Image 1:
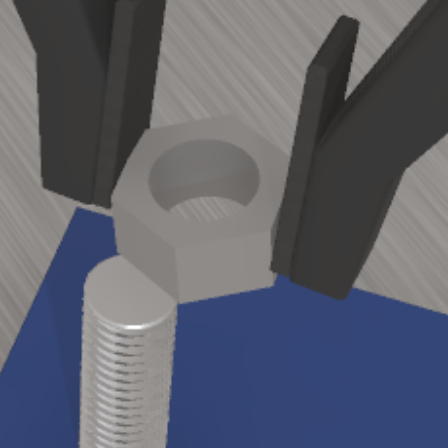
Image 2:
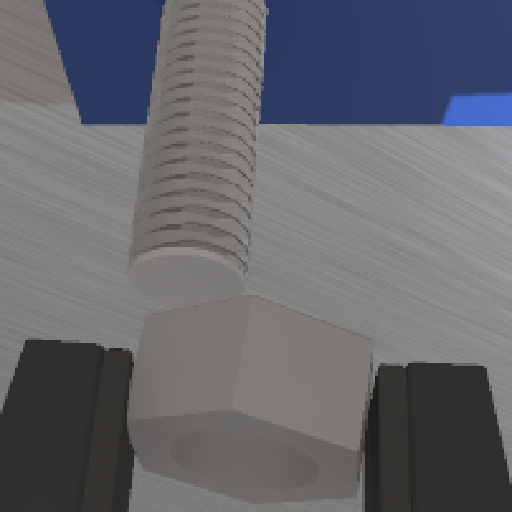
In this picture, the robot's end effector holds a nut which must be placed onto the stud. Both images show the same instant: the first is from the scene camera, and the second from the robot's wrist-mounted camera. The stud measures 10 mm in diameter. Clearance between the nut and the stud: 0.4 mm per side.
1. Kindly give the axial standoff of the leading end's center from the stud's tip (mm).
8 mm
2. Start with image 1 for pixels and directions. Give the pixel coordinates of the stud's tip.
(131, 289)
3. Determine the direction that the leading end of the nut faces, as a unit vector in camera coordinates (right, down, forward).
[0.14, 0.73, 0.67]
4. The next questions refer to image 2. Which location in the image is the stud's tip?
(186, 283)
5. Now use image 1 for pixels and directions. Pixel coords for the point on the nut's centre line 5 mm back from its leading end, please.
(205, 203)
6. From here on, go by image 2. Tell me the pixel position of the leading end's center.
(263, 354)
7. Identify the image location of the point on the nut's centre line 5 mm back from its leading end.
(251, 416)
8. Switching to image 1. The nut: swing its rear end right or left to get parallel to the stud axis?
Right
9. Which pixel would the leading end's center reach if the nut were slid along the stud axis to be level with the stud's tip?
(203, 284)
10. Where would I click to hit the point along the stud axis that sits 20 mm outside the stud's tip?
(138, 162)
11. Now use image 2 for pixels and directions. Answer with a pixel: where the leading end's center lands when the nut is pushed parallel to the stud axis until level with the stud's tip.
(268, 263)
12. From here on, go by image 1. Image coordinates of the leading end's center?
(208, 236)
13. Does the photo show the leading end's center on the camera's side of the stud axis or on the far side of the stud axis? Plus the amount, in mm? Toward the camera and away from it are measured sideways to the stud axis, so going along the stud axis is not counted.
Far side, 2 mm
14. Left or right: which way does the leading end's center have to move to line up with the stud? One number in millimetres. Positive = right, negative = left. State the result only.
-7
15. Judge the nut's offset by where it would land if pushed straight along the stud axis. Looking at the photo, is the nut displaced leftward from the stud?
No
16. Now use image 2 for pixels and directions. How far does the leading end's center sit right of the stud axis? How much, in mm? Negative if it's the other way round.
+6
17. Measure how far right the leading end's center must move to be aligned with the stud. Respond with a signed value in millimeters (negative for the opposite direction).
-6
